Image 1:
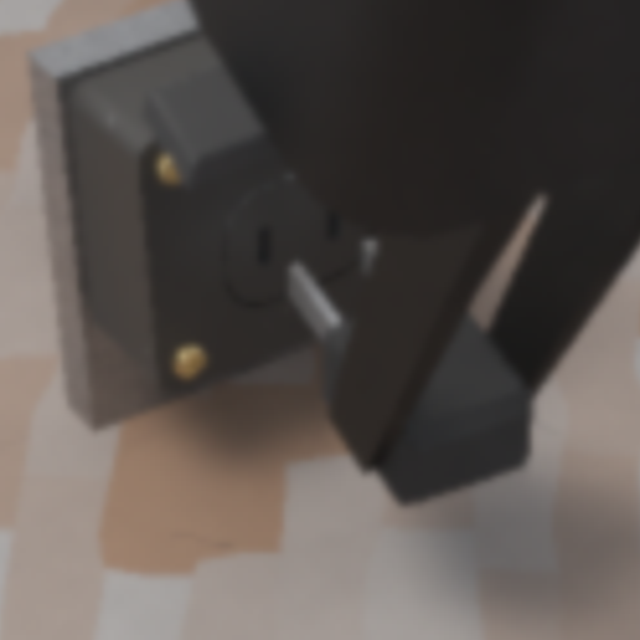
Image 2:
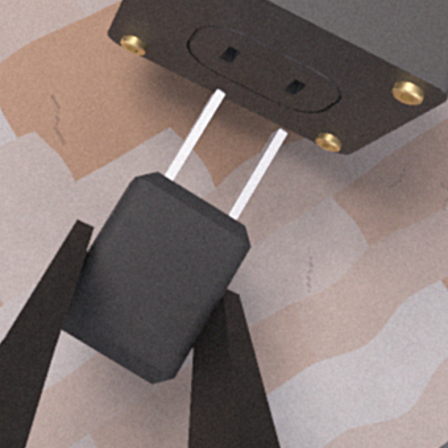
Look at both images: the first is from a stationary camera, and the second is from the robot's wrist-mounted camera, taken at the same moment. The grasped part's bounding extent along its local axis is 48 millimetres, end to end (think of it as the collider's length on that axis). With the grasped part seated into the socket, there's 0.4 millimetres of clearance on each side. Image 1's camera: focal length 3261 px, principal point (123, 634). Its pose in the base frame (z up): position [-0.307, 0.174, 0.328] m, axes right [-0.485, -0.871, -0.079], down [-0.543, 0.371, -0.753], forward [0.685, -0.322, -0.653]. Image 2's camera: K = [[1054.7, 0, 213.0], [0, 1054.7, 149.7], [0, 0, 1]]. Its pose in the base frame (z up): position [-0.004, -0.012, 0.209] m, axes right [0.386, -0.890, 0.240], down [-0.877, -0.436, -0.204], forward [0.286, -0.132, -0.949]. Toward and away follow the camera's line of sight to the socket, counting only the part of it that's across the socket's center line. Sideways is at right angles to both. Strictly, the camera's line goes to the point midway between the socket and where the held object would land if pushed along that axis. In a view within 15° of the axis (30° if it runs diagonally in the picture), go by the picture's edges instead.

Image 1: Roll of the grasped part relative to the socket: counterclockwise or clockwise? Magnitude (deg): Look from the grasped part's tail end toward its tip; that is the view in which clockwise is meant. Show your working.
Across its tip, its midline runs from (288, 279) to (371, 253)
Matched to the socket, that would run from (288, 278) to (371, 254)
So it's rolled about 1° counterclockwise
Answer: 1 deg counterclockwise
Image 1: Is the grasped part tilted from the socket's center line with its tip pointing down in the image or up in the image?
Up
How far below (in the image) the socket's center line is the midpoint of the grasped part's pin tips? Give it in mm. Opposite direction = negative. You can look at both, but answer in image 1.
0.8
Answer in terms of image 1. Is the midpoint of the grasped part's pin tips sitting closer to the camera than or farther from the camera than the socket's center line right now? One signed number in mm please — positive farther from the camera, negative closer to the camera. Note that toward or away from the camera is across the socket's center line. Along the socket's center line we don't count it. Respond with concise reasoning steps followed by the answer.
Image 1: tip at (330, 266), socket at (299, 233)
Image 2: tip at (249, 112), socket at (262, 71)
Let g be the gap along the axis, d the offset away from image 1's camera, and s the offset downward in image 1
s ≈ 0.8 mm
In image 1 it looks 7.0 mm out along the axis: 0.69 g + 0.72 d = 7.0
In image 2 it looks 7.5 mm out along the axis: 0.93 g + 0.33 d + 0.17 s = 7.5
Solving: g = 6.8 mm, d = 3.2 mm
Answer: 3.2
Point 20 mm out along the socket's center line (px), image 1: (368, 292)
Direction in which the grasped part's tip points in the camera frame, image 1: [-0.39, -0.66, 0.64]
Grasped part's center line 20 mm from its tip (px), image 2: (191, 210)
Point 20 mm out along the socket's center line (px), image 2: (218, 173)
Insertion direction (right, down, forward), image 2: [0.39, -0.88, 0.29]
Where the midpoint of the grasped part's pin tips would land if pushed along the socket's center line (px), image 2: (264, 79)
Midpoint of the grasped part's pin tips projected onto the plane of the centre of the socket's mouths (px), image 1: (307, 246)
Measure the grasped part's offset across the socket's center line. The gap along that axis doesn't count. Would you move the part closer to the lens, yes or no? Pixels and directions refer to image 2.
Yes
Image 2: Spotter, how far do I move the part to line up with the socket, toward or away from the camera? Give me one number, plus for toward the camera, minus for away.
+3.3 mm
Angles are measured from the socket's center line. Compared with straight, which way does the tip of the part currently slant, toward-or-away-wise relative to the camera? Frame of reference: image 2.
Toward the camera
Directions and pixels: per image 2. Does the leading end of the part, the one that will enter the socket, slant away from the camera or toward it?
toward
